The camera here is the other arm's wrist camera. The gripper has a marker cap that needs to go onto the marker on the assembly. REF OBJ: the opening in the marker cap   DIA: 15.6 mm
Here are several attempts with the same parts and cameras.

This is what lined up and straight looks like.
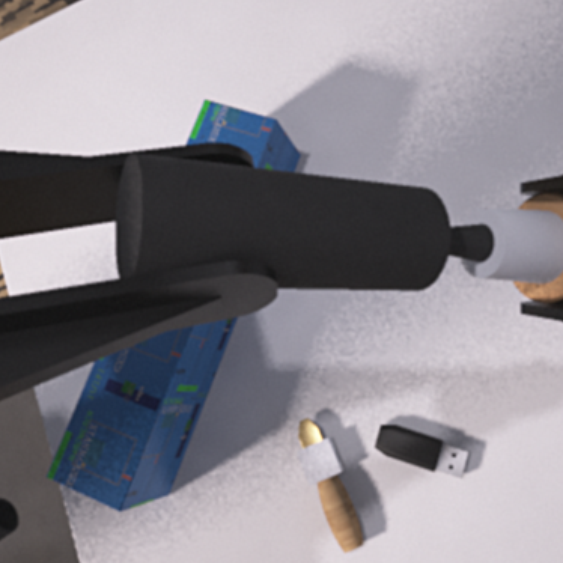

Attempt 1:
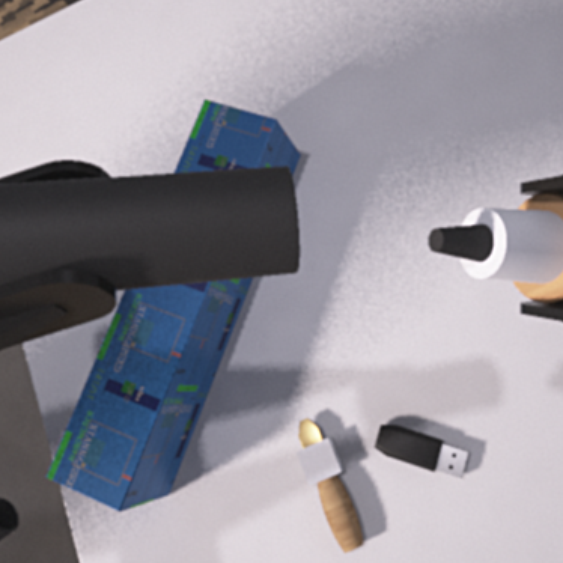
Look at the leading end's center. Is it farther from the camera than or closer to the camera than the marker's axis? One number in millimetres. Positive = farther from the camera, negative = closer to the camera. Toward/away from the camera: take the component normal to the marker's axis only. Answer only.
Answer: 8.2
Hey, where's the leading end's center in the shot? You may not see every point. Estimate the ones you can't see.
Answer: (292, 219)
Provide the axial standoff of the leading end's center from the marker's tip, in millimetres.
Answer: 24.9

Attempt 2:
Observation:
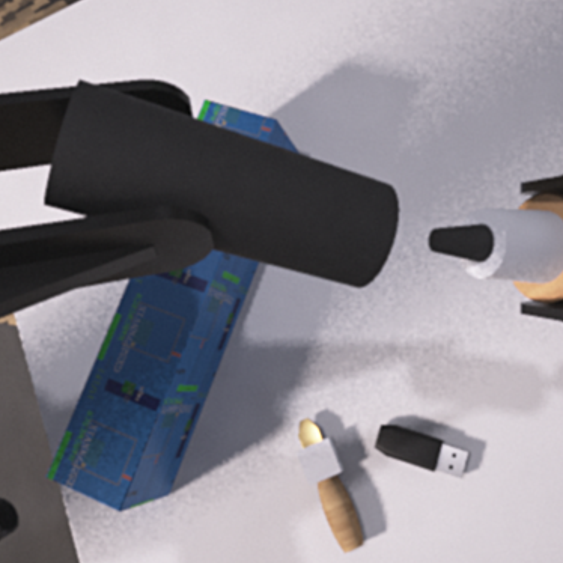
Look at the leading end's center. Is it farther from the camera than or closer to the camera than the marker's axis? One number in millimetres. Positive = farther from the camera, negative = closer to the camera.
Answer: 0.2
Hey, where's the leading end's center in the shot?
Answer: (372, 235)
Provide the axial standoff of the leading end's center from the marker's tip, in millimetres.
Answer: 13.4

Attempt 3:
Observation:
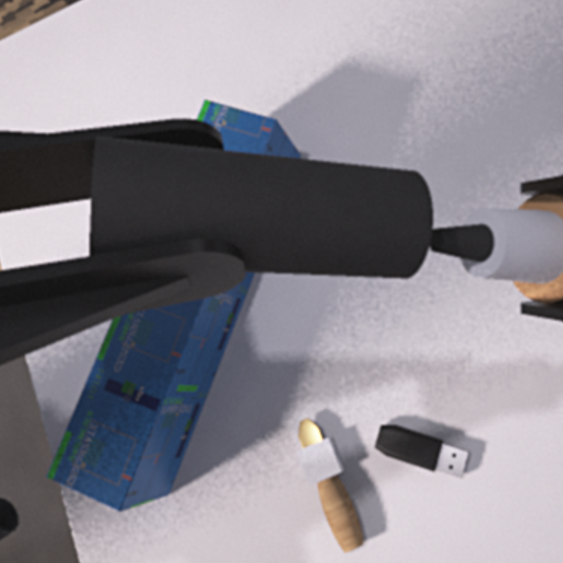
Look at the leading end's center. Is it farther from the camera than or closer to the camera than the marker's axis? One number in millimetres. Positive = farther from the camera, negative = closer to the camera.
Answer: -3.0
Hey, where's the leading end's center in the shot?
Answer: (408, 224)
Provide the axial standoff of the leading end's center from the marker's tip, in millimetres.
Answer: 8.2

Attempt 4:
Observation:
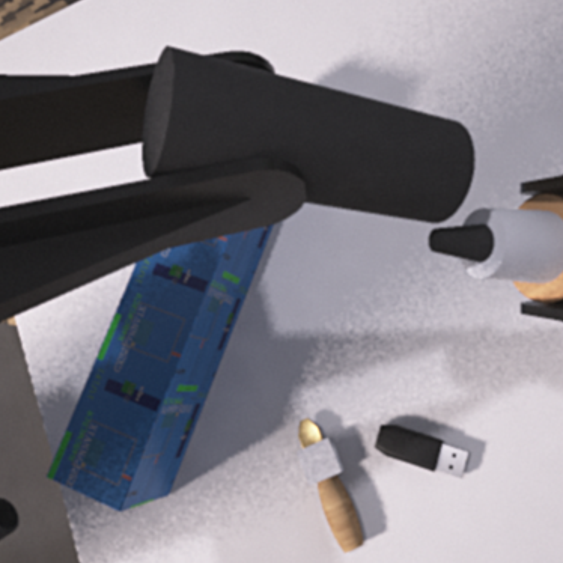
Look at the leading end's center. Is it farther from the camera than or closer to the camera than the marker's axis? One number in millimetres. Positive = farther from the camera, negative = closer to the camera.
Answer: -0.8
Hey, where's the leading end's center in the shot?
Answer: (442, 172)
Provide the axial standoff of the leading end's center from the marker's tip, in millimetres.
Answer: 0.8

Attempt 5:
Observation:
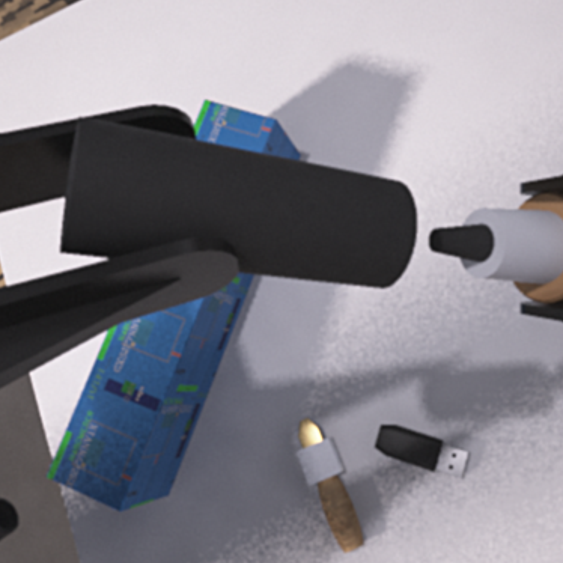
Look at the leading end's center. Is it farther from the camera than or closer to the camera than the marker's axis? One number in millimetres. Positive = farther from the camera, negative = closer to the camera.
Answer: -1.8
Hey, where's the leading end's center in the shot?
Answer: (388, 234)
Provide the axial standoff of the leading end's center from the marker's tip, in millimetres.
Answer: 11.5

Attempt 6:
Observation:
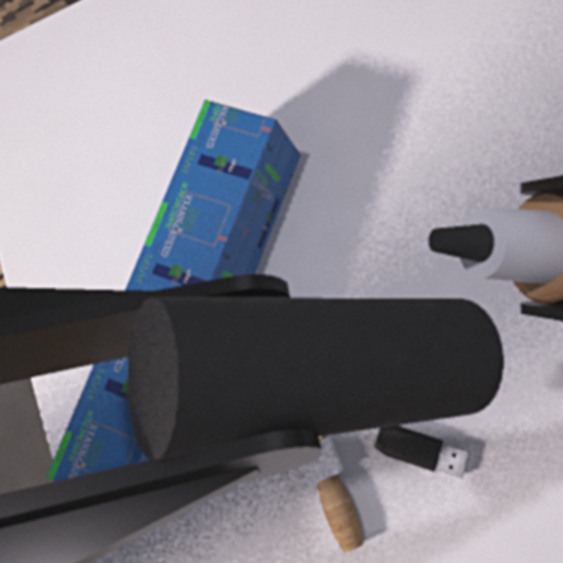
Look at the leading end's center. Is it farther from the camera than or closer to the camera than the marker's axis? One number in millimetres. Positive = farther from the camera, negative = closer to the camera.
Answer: -11.4
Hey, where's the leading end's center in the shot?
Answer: (461, 355)
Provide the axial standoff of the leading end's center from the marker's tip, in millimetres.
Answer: 3.6

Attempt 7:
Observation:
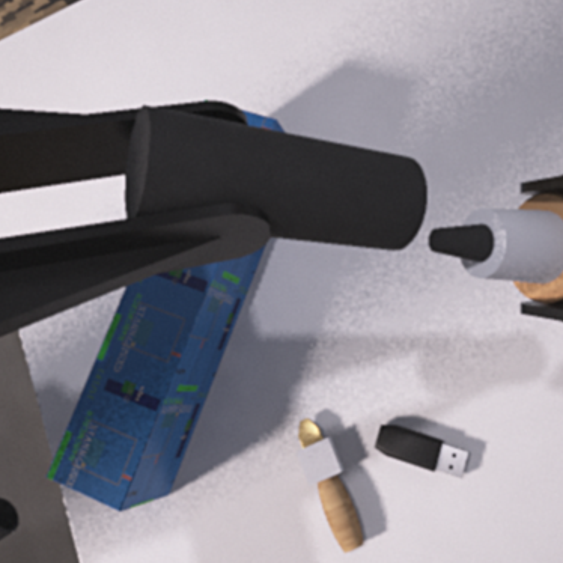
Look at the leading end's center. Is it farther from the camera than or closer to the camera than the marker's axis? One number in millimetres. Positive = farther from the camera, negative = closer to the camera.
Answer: 11.3
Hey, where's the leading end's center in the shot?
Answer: (400, 203)
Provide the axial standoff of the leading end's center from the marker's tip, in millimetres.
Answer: 0.6
